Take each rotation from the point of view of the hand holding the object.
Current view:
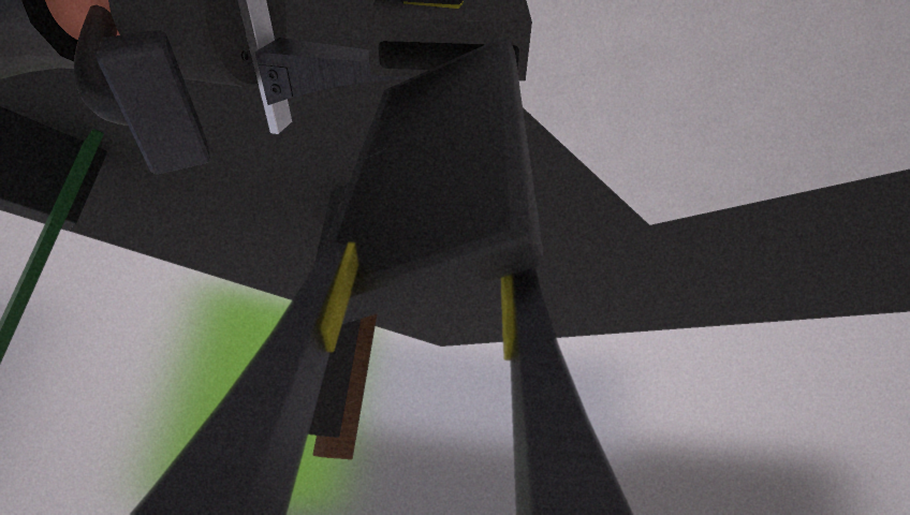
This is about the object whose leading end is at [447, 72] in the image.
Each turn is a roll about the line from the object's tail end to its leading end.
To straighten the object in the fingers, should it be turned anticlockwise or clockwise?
clockwise

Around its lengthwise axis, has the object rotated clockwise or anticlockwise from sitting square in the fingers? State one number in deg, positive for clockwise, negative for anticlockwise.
-25.7
